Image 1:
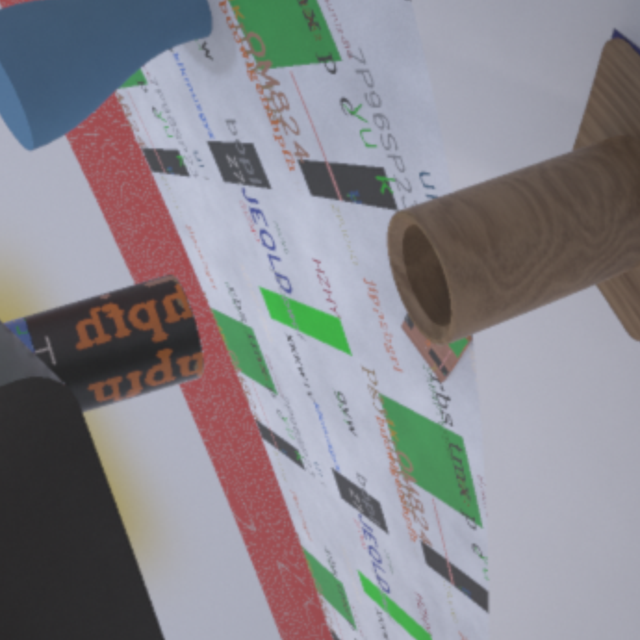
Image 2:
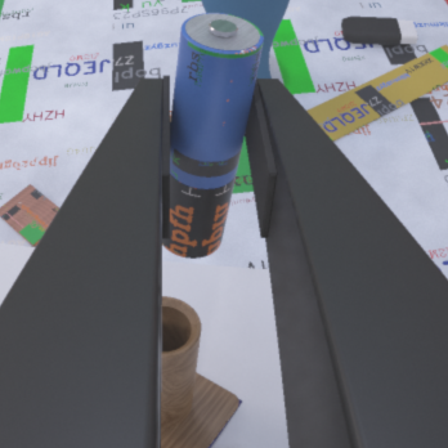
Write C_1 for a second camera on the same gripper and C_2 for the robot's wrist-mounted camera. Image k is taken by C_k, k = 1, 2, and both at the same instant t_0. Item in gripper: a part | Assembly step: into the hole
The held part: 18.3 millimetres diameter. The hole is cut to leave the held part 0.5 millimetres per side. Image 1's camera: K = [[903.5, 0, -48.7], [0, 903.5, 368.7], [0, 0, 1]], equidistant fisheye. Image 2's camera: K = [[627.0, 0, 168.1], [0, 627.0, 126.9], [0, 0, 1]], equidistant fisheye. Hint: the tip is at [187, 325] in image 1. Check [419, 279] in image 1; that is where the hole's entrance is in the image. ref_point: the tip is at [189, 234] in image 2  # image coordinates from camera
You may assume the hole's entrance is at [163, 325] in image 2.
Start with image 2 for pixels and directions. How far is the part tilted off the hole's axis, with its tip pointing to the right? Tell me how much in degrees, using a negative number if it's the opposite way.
-3
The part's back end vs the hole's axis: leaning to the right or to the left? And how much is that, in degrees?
Right, 3°
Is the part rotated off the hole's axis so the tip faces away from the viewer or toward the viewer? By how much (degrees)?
Away, 1°
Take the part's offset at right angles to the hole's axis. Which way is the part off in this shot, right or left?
It's off to the right.
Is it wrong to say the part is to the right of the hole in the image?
No
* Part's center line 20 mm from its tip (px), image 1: [75, 358]
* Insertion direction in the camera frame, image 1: [0.94, -0.32, -0.12]
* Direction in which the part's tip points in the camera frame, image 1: [0.96, -0.28, -0.08]
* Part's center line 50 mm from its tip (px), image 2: [213, 87]
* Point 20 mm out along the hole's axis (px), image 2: [164, 288]
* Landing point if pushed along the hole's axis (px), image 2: [182, 325]
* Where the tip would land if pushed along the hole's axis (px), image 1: [413, 245]
